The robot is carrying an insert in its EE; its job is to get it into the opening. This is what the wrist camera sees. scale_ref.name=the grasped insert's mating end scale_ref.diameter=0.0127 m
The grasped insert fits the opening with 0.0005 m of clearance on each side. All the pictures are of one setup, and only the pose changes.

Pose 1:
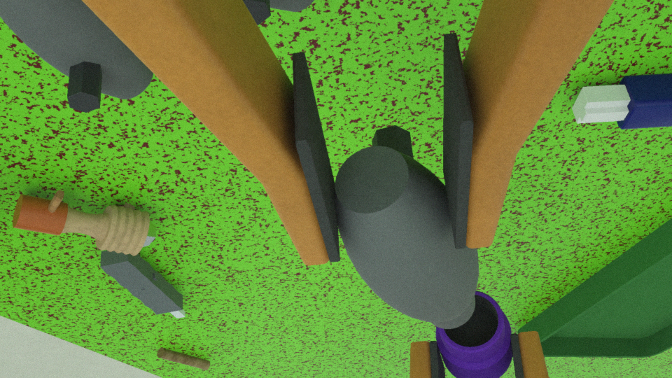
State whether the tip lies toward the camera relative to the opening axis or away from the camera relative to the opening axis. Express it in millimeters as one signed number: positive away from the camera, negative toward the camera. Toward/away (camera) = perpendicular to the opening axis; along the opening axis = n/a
2.4

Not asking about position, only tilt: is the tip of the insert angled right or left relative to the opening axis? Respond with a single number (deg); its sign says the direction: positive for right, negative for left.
7

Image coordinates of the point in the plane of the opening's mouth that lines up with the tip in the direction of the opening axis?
[452, 314]

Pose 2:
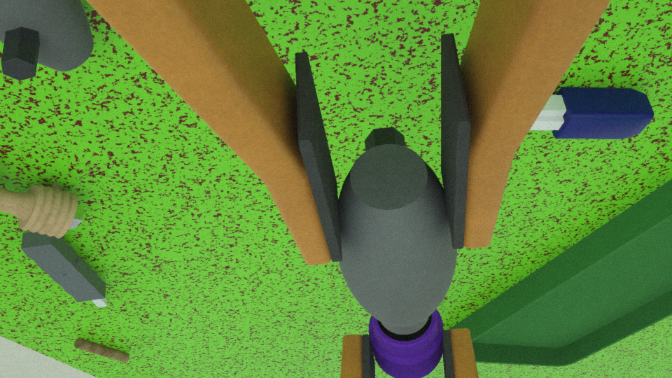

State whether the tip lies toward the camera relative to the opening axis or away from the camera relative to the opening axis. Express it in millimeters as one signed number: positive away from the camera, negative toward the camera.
0.0

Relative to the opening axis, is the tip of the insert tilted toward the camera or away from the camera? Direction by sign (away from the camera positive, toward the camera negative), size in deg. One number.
0

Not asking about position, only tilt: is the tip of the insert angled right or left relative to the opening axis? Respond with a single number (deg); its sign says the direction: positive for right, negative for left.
0

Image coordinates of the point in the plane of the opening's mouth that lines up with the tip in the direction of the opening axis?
[404, 314]

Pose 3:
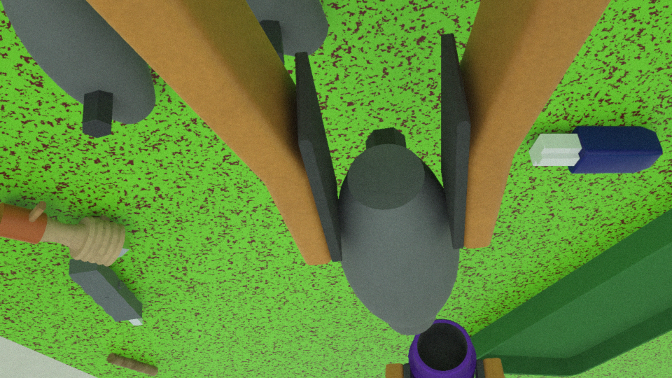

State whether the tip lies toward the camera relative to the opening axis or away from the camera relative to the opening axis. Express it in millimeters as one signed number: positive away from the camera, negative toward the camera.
-0.5

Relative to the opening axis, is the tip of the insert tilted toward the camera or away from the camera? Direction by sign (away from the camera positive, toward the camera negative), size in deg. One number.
0

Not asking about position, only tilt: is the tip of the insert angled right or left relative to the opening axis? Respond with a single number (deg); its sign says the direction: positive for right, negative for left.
2

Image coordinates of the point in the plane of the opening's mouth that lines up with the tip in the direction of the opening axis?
[413, 348]

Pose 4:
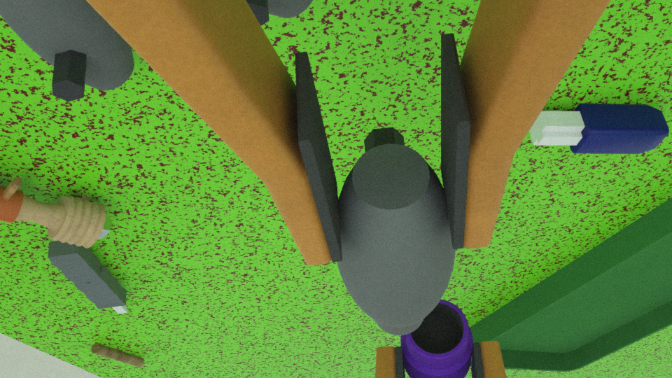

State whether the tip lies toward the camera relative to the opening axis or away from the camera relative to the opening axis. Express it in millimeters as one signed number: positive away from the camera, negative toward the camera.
0.0

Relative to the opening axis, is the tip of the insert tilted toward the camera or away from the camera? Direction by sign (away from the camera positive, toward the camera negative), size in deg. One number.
0

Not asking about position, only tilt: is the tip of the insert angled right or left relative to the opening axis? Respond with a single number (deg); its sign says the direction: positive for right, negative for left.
-1

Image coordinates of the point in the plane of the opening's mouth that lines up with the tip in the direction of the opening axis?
[400, 328]

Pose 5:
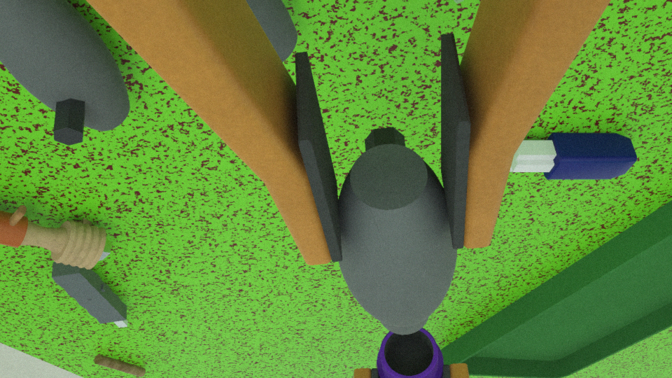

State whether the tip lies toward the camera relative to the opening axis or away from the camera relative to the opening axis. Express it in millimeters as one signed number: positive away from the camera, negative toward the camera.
0.2

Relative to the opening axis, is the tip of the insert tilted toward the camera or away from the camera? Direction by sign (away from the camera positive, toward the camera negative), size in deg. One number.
0

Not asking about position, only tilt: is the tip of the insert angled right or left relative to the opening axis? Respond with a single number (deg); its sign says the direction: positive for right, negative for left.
0

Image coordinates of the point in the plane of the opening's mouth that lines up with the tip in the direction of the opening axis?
[408, 351]

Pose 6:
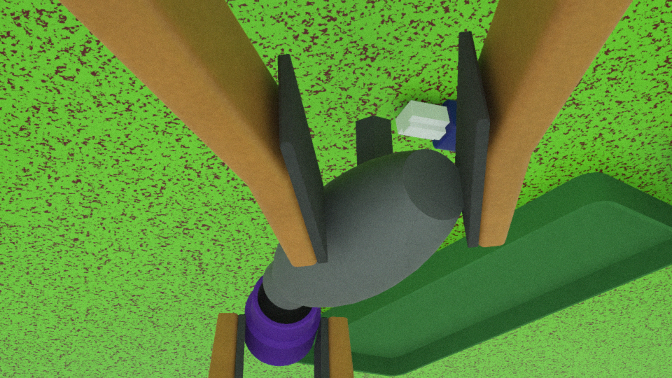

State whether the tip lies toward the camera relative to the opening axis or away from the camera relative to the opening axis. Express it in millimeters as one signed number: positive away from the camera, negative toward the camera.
2.2

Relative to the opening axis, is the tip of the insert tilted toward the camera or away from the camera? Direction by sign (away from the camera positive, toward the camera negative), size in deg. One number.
3

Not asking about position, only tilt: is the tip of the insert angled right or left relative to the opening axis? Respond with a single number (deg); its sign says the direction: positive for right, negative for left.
-21

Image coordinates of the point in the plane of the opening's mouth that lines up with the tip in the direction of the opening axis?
[285, 288]

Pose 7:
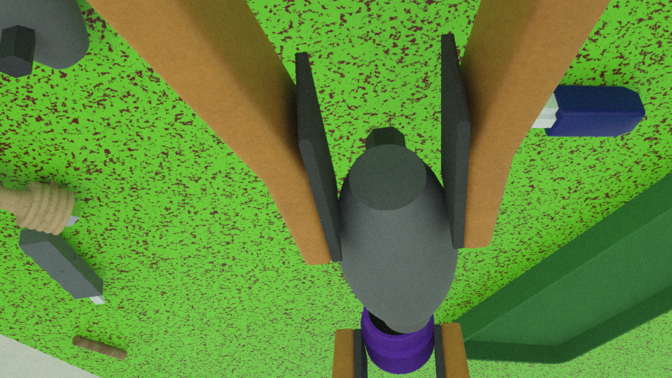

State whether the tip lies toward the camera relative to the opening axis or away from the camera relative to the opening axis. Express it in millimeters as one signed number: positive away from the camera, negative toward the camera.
-1.9

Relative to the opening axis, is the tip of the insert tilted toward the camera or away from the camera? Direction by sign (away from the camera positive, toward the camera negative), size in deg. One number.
0

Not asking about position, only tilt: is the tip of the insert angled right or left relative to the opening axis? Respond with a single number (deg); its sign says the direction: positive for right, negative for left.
1

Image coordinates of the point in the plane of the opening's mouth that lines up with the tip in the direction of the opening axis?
[407, 315]

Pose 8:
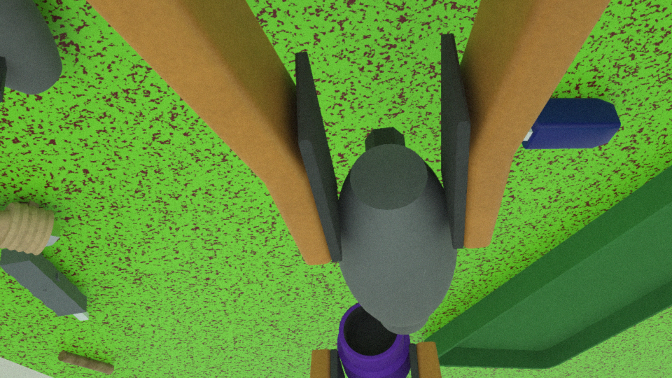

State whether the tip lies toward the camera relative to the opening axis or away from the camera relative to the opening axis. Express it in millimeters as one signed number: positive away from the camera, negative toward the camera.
0.8

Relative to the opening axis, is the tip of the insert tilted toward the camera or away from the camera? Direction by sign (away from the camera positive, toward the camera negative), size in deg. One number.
0

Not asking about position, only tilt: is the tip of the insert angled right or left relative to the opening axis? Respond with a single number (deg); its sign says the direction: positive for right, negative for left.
0

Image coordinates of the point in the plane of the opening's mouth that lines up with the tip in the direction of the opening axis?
[404, 320]
